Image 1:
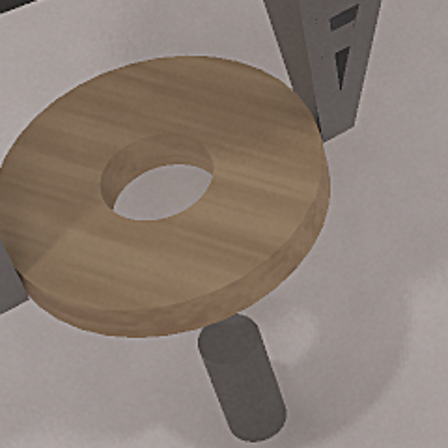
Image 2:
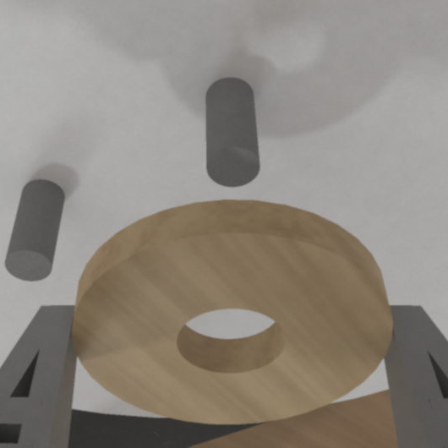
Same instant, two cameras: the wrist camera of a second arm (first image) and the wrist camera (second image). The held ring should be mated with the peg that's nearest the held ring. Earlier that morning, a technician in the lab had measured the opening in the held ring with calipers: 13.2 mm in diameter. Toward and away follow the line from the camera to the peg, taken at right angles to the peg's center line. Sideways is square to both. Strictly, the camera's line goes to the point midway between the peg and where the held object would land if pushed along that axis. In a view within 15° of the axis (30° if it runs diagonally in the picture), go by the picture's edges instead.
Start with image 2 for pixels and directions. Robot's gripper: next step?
It's lined up and straight, so guide it straight on.
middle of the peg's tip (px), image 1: (228, 338)
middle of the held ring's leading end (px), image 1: (168, 206)
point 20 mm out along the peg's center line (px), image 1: (191, 238)
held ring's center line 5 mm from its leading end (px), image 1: (157, 178)
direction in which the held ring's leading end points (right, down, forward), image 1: [0.12, 0.57, 0.81]
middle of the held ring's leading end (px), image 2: (229, 307)
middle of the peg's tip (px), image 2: (233, 167)
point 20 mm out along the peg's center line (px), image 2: (238, 267)
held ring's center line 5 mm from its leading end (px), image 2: (230, 340)
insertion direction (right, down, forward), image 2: [0.01, -0.70, 0.72]
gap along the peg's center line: 27 mm
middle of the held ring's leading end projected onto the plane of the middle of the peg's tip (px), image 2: (224, 167)
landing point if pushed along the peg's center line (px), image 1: (219, 343)
